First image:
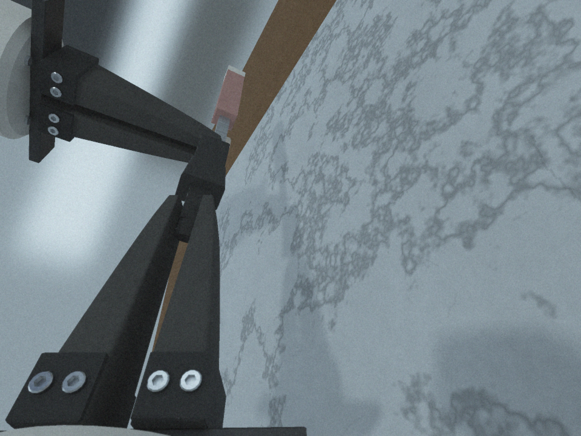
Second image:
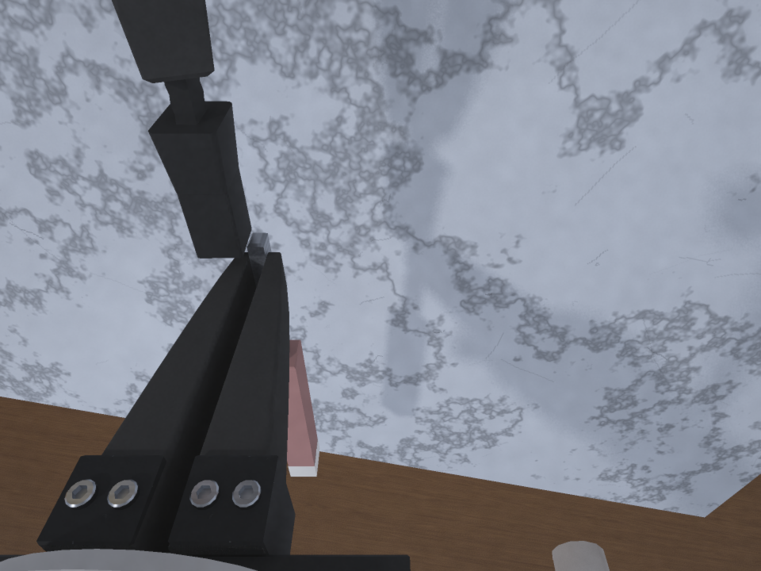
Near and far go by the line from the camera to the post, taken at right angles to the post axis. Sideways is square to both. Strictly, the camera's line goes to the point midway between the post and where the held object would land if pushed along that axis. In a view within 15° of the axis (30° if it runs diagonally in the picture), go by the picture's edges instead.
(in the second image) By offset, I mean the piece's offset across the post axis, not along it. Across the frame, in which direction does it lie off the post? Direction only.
left
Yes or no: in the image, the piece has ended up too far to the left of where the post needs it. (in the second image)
Yes
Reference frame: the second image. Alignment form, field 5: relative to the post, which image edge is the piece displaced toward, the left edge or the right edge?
Left edge
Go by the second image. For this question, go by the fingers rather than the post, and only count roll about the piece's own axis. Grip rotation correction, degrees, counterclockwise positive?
+24°
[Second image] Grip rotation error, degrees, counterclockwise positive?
-24°
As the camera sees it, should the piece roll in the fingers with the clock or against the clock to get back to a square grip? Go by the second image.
against the clock
